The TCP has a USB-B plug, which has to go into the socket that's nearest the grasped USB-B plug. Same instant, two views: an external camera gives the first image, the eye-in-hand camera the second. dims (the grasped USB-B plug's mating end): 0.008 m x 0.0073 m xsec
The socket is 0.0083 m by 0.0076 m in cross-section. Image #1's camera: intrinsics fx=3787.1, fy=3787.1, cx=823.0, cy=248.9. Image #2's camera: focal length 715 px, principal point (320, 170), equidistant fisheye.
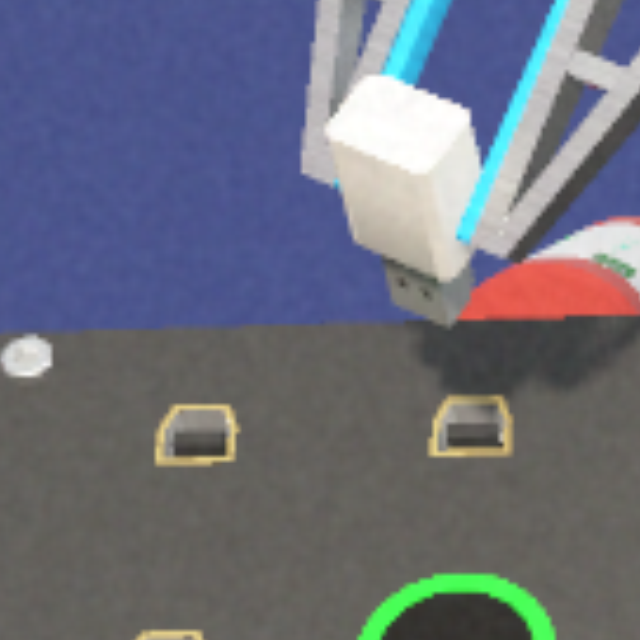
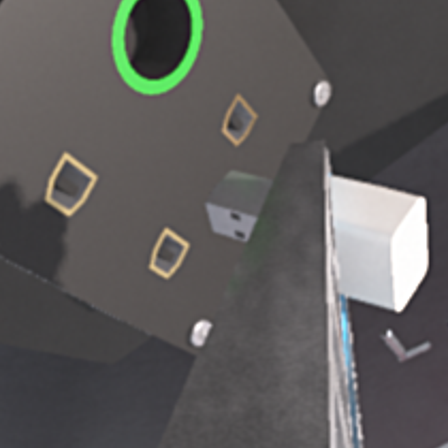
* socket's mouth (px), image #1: (472, 426)
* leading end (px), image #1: (438, 294)
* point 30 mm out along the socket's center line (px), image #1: (443, 272)
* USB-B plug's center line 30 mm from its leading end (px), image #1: (400, 135)
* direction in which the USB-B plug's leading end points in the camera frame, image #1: [0.06, 0.60, 0.79]
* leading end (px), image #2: (222, 203)
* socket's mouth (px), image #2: (69, 186)
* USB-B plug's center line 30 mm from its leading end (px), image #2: (396, 251)
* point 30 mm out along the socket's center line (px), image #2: (185, 234)
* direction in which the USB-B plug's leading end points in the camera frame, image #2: [-0.86, -0.20, 0.47]
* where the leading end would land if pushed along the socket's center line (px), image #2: (86, 154)
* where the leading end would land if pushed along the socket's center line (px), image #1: (471, 468)

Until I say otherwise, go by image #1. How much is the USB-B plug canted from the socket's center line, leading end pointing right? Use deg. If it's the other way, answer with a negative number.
1

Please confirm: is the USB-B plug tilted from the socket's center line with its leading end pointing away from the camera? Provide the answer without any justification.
yes

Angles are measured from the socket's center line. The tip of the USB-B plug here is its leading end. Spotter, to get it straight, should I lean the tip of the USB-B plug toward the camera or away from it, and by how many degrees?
Toward the camera, 3°

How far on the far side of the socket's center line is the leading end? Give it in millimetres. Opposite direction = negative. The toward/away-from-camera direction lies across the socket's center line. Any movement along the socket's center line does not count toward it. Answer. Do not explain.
-7

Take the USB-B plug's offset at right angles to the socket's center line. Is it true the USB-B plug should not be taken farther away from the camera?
No

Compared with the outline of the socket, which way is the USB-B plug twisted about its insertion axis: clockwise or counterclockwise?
It's twisted clockwise.

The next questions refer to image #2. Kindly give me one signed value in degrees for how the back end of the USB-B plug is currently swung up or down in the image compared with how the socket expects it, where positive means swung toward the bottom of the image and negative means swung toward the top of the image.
-3°

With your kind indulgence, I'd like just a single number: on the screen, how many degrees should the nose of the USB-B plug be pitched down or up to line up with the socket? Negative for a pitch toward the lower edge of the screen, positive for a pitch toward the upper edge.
+3°
